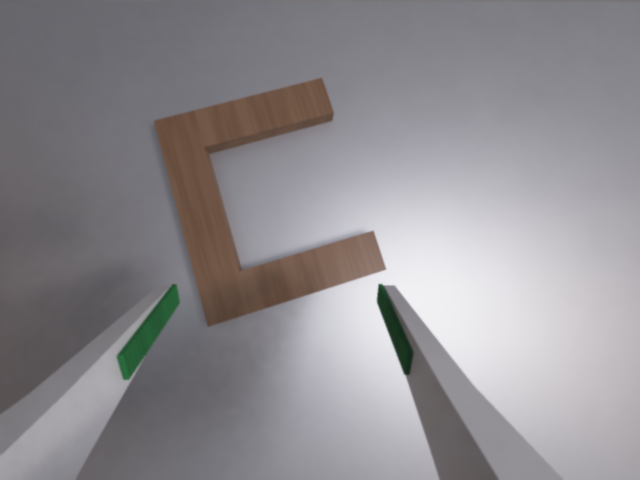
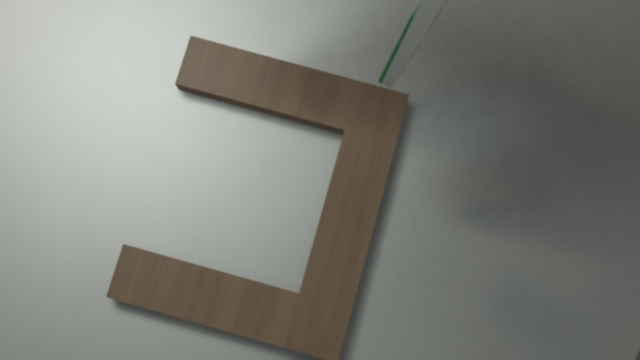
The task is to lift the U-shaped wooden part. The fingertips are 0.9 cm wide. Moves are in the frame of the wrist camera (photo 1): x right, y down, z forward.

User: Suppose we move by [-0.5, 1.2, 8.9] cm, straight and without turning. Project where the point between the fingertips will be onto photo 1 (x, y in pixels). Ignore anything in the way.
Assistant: [289, 288]

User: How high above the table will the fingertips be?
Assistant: -0.4 cm

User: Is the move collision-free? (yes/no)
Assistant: no

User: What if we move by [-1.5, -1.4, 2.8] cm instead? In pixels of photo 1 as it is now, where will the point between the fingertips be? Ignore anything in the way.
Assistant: [257, 254]

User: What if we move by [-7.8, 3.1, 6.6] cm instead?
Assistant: [168, 324]

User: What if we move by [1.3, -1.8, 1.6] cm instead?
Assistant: [313, 248]

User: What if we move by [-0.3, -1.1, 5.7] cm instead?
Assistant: [287, 257]

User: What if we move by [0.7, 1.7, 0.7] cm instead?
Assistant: [297, 330]

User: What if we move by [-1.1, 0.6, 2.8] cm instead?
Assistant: [264, 294]

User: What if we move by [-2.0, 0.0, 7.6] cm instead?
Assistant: [264, 272]
